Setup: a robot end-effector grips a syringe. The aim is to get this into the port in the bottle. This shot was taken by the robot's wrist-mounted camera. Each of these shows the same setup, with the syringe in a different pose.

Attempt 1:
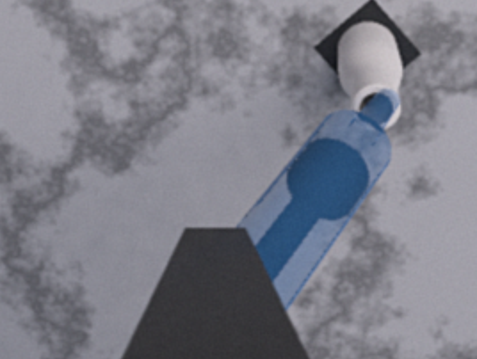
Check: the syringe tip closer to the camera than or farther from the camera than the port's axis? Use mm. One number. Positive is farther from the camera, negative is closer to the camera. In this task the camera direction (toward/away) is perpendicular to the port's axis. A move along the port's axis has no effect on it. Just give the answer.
-2.0

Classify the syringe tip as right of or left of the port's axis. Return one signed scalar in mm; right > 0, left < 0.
2.4

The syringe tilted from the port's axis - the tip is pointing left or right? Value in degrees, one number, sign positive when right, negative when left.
28

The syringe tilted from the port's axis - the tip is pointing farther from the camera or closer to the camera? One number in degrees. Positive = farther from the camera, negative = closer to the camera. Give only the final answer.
-12

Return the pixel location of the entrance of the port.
[376, 108]

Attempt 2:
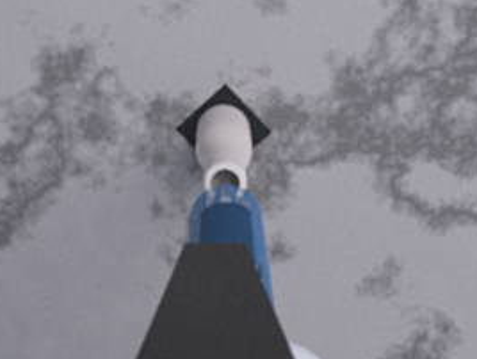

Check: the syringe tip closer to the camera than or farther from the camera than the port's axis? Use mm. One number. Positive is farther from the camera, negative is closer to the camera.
0.0

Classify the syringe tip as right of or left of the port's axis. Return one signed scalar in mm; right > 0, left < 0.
0.0

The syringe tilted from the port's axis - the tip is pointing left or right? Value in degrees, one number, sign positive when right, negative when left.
0

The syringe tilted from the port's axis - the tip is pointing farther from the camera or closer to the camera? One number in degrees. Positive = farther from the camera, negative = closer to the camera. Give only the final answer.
0

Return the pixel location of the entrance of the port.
[225, 183]

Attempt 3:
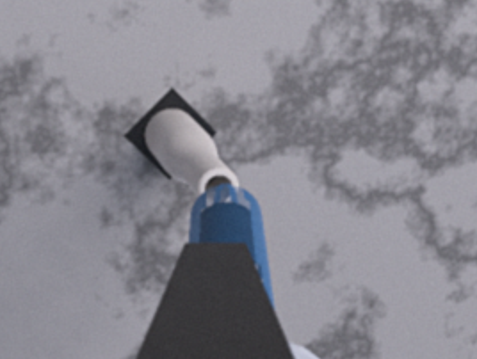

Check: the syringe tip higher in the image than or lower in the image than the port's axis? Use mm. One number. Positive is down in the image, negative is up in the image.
-2.0

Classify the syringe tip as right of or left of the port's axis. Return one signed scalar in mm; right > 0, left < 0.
-1.1

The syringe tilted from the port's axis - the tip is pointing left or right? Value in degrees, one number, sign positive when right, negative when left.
16

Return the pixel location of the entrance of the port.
[218, 188]

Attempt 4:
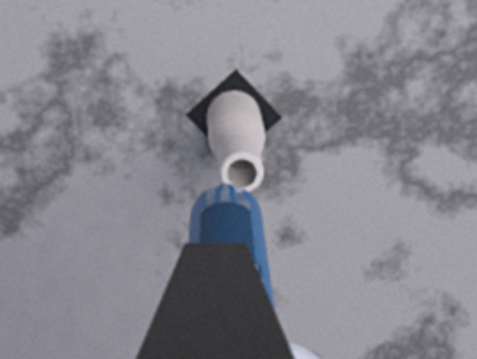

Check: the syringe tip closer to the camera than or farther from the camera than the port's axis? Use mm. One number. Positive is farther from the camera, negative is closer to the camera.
1.5

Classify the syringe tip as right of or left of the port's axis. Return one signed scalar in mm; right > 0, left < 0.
-3.7

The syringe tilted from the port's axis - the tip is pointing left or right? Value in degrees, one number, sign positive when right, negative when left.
1

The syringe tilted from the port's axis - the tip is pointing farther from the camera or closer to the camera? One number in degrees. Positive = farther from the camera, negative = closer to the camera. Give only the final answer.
2

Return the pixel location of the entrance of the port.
[241, 173]

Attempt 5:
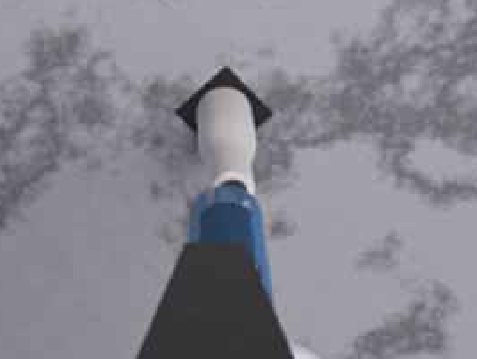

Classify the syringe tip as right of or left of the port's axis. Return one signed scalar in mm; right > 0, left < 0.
-1.4

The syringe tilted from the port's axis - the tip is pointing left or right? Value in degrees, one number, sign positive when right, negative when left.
1

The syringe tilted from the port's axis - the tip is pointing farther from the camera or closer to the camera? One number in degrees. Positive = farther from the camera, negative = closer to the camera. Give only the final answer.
8

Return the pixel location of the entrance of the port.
[232, 192]

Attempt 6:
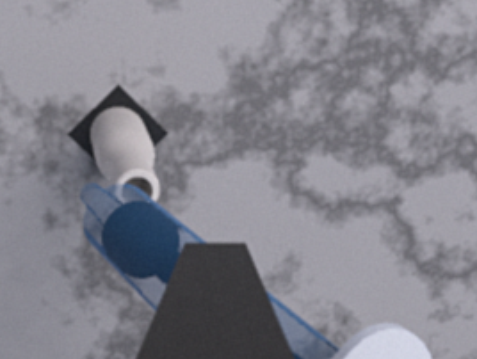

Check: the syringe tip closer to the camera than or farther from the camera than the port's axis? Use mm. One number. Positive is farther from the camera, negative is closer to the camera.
-2.2

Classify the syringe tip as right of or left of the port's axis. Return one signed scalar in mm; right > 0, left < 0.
-8.6

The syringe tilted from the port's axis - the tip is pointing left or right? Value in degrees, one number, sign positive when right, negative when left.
-15

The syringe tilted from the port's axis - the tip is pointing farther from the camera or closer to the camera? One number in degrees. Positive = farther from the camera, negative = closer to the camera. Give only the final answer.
-4

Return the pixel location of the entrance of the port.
[137, 191]

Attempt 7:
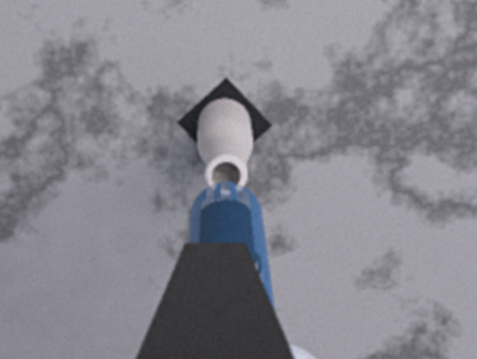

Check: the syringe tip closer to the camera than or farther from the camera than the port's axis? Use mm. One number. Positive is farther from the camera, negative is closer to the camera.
0.2

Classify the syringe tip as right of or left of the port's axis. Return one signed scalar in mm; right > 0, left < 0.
-0.2

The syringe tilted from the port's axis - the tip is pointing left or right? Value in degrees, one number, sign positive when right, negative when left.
0

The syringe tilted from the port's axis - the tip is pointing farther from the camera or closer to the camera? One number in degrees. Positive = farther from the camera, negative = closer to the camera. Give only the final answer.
0

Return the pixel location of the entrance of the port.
[226, 175]

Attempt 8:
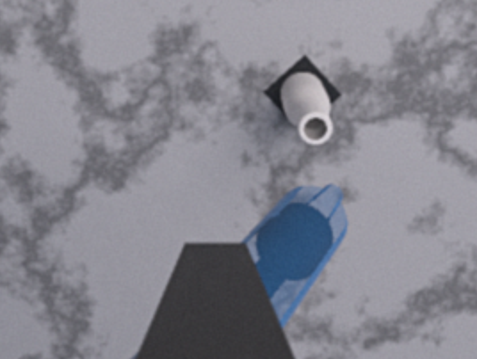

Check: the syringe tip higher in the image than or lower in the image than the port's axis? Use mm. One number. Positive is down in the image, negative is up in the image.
-3.9

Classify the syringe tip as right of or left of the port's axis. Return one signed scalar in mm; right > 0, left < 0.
-3.1

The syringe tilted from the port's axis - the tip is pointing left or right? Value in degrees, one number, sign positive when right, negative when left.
20

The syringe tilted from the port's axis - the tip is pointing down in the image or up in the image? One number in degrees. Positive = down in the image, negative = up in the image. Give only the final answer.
-1

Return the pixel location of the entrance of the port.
[315, 128]
